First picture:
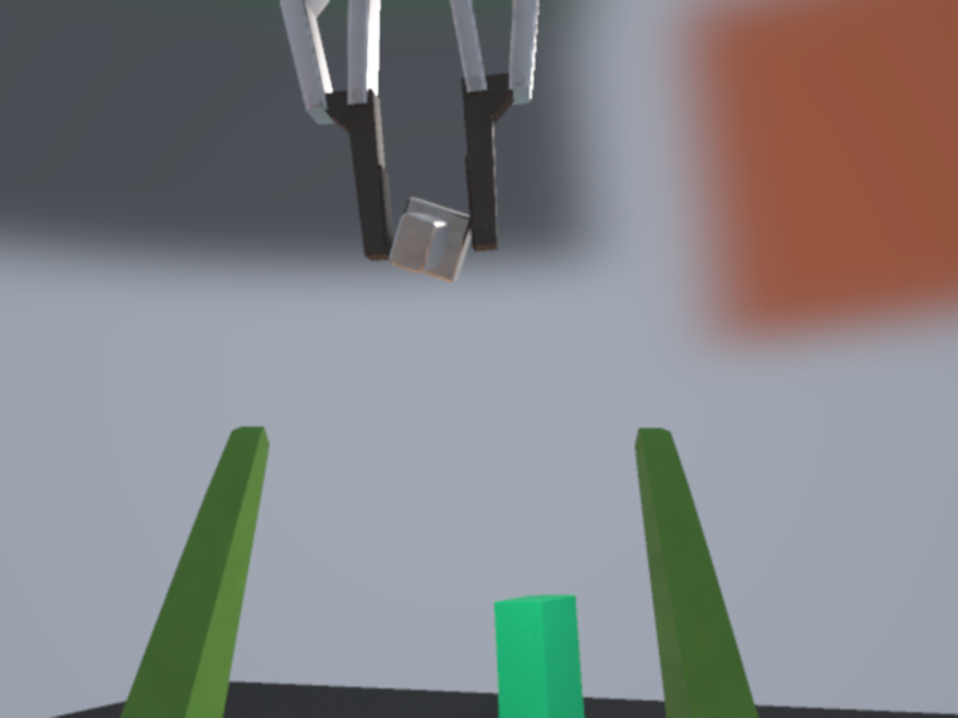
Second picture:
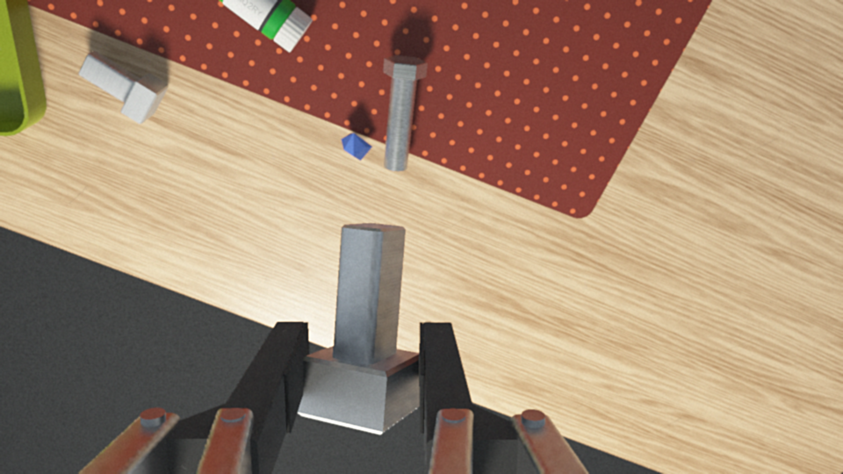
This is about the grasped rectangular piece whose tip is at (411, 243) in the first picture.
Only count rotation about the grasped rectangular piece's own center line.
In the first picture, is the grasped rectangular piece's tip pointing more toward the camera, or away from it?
Toward
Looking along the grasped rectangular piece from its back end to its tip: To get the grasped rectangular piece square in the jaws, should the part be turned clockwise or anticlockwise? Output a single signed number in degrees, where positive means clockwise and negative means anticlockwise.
23.1
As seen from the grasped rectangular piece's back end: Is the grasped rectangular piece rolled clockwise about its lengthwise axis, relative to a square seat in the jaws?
No
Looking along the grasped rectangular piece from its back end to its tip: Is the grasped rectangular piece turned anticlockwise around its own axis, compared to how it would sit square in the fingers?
Yes
